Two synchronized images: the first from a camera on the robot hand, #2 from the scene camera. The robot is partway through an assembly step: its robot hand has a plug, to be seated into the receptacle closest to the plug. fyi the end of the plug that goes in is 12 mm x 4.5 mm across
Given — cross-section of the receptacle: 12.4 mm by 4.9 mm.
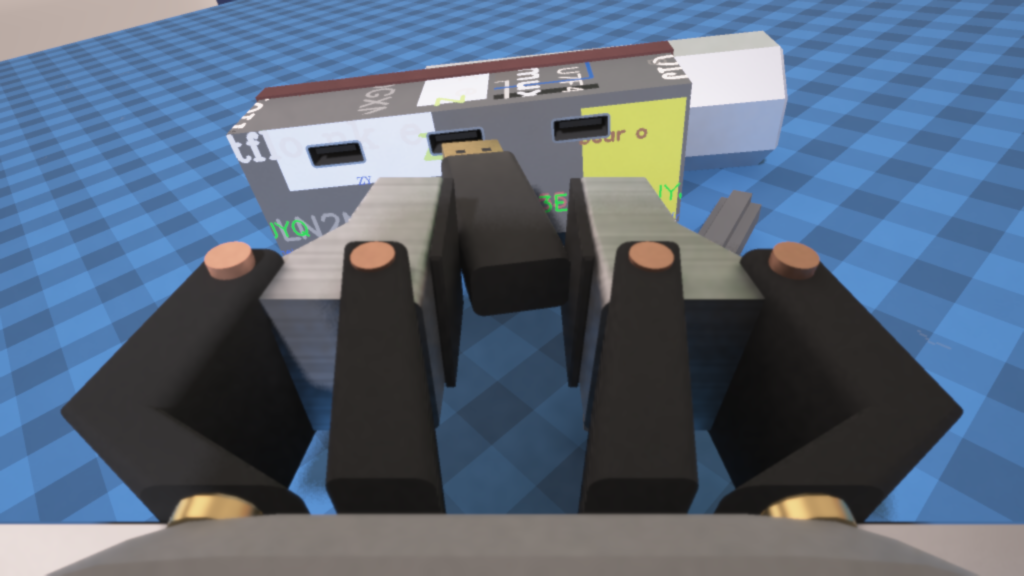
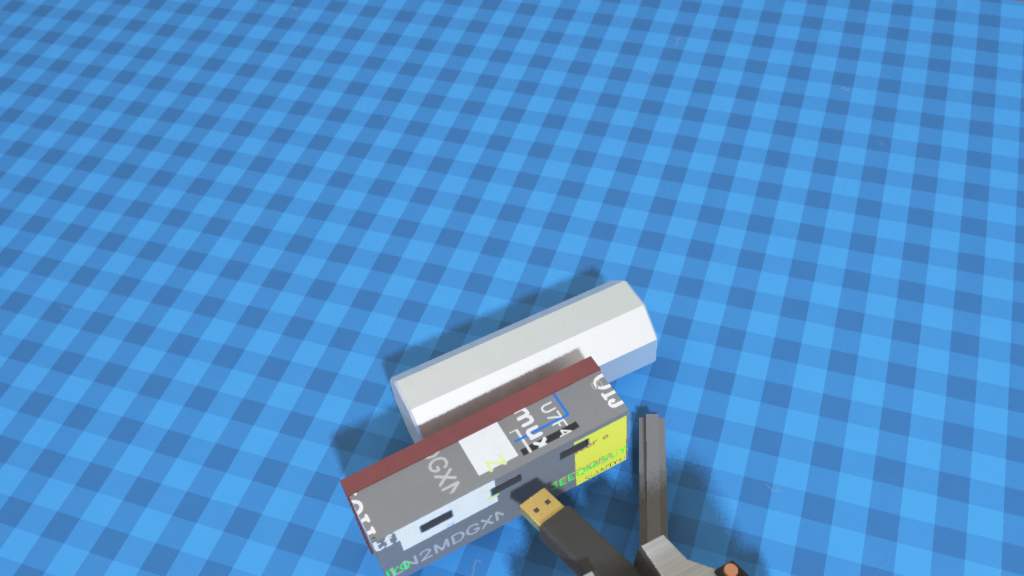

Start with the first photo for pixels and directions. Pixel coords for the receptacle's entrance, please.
[456, 141]

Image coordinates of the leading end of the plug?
[470, 151]

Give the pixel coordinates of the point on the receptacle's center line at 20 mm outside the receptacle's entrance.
[448, 183]

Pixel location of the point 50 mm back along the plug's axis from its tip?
[519, 280]

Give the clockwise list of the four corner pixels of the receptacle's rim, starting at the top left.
[428, 134], [481, 128], [484, 148], [432, 153]

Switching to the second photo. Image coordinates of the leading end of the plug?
[531, 499]

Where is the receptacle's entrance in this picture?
[506, 484]

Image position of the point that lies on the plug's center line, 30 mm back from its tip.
[588, 554]

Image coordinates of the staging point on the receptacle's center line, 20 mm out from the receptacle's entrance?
[533, 527]

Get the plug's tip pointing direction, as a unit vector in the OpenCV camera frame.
[-0.64, -0.51, 0.57]

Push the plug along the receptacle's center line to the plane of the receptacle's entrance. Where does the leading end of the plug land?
[516, 475]

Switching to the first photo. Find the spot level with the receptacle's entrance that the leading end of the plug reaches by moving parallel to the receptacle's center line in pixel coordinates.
[473, 128]

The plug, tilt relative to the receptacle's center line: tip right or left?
left

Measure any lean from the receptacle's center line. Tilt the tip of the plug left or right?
Right

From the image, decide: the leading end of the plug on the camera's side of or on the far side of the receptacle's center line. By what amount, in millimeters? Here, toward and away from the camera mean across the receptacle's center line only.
camera's side, 3.9 mm

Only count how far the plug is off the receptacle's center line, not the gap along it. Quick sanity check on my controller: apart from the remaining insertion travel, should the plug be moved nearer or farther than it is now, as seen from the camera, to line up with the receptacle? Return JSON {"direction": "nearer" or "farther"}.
{"direction": "farther"}

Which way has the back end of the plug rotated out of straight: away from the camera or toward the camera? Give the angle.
Toward the camera, 7°

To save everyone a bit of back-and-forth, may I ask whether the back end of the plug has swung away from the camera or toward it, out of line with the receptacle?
Toward

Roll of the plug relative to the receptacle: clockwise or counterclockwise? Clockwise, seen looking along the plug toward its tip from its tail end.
clockwise

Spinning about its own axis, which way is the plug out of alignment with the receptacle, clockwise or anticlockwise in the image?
It's out clockwise.
